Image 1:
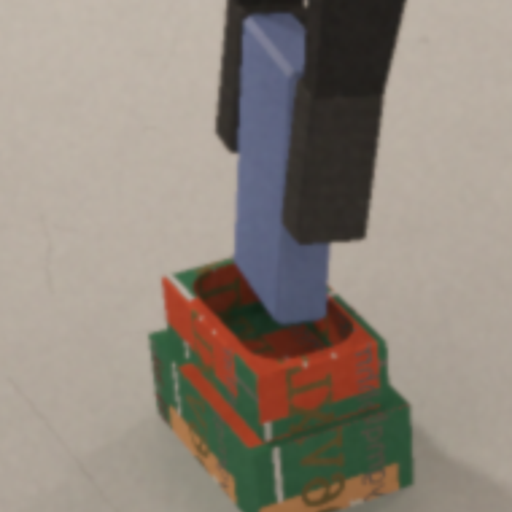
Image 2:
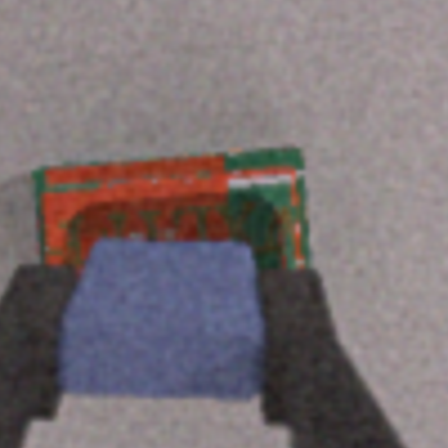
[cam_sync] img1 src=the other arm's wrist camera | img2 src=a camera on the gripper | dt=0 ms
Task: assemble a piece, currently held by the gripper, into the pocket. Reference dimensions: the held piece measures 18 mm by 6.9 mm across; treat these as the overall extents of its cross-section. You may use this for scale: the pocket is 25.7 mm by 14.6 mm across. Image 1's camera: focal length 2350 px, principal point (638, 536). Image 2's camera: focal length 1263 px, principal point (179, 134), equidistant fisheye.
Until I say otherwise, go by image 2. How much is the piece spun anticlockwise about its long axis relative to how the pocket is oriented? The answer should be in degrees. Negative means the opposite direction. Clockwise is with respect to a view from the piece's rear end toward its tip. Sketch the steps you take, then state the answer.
Across its tip, its midline runs from (99, 267) to (243, 271)
Matched to the pocket, that would run from (99, 274) to (243, 264)
So it's rolled about 6° clockwise
So: -6

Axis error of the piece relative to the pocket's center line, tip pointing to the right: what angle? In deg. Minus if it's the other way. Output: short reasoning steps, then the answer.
Tip at (171, 269)
30 mm back along its center line: (162, 347)
If it were straight, that would be at (170, 310)
The difference has a component of 8.3 px to the left
At about 11.1 px/mm, that's 8.3 / 11.1 = 0.7 mm
Its rear end leans asin(0.7 / 30) = 1° that way, so its tip points to the right
So: +1

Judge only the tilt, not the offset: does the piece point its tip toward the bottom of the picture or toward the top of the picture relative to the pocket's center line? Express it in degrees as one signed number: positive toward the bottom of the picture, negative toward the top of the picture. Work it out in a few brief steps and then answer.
Tip at (171, 269)
30 mm back along its center line: (162, 347)
If it were straight, that would be at (170, 310)
The difference has a component of 37.1 px toward the bottom of the picture
At about 10.89 px/mm, that's 37.1 / 10.89 = 3.4 mm
Its rear end leans asin(3.4 / 30) = 7° that way, so its tip points toward the top of the picture
So: -7

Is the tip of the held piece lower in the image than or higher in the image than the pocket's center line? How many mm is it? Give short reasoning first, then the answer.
Tip at (171, 269), pocket at (174, 259)
Gap along the axis ≈ 2.2 mm
Pushed straight in, it lands at (171, 267)
Its miss has a component of 8.3 px toward the bottom of the picture
Scale that way ≈ 8.6 px/mm
Offset = 8.3 / 8.6 = 1.0 mm
So: 1.0 mm lower
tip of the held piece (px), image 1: (278, 291)
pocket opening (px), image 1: (271, 306)
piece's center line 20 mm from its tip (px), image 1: (286, 152)
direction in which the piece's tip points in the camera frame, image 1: [-0.14, 0.81, 0.57]
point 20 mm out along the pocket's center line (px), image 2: (174, 282)
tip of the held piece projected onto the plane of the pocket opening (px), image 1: (279, 306)
